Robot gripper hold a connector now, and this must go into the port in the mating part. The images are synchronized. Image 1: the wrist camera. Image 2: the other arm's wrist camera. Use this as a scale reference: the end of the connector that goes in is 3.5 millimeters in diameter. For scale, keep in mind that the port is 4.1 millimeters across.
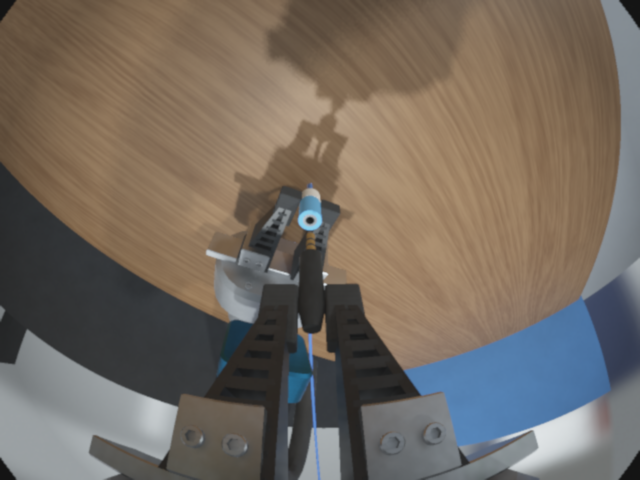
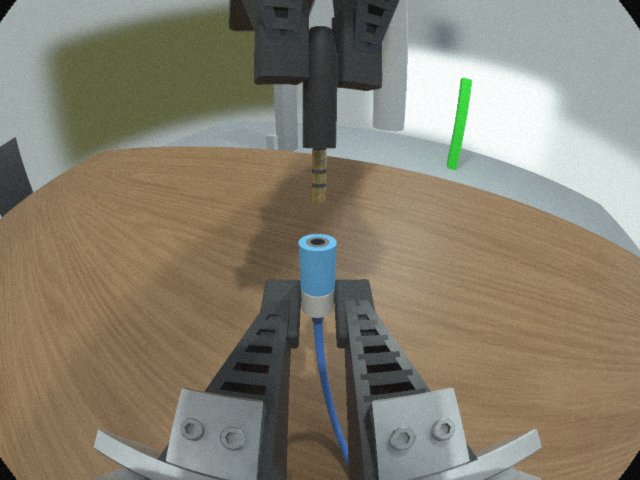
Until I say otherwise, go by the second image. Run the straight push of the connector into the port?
Yes. It's lined up and straight, so guide it straight in.
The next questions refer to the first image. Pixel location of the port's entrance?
[310, 220]
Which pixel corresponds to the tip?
[310, 235]
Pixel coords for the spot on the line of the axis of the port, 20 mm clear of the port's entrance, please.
[309, 248]
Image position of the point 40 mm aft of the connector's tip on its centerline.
[311, 316]
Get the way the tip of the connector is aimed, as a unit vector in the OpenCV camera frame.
[-0.03, -0.60, 0.80]
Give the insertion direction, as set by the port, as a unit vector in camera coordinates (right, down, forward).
[-0.02, -0.59, 0.80]
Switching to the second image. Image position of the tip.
[318, 202]
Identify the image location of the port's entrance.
[317, 241]
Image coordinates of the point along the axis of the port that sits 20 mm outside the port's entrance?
[317, 168]
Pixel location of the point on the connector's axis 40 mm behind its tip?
[320, 45]
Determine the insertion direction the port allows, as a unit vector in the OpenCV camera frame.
[0.00, 0.90, 0.44]
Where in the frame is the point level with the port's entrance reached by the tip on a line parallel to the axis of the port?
[318, 241]
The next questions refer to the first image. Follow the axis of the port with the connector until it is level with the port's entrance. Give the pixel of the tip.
[310, 220]
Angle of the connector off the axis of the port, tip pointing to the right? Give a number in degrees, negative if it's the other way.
0
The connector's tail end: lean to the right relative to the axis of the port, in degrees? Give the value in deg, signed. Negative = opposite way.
0
